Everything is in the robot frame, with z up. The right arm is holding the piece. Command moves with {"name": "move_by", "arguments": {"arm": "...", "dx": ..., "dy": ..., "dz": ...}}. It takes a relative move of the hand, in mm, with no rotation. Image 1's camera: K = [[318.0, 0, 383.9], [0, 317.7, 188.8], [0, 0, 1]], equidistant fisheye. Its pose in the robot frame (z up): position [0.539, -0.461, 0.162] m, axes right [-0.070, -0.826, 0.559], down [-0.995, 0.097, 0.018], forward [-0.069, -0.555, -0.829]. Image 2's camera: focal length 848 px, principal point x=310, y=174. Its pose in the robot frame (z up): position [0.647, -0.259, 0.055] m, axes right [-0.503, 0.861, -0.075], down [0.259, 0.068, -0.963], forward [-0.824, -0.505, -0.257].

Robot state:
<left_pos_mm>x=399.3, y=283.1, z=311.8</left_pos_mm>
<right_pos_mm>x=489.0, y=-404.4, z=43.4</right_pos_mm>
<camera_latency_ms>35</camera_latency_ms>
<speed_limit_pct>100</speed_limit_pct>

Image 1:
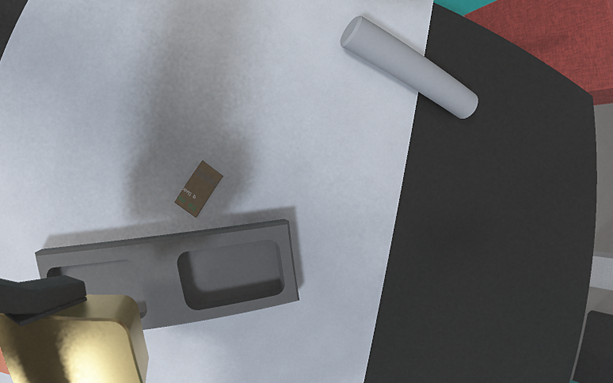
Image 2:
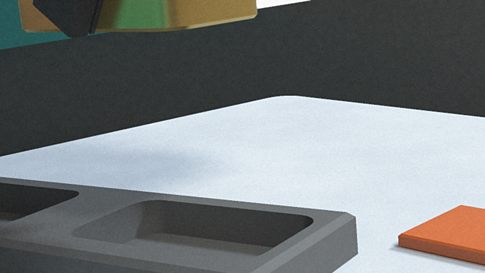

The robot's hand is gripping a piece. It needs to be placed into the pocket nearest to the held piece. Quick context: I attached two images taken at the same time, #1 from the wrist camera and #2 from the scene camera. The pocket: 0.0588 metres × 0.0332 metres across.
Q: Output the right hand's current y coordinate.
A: -404.4
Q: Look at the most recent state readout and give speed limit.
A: 100%
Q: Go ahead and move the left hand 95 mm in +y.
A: {"name": "move_by", "arguments": {"arm": "left", "dx": 0.0, "dy": 95.0, "dz": 0.0}}
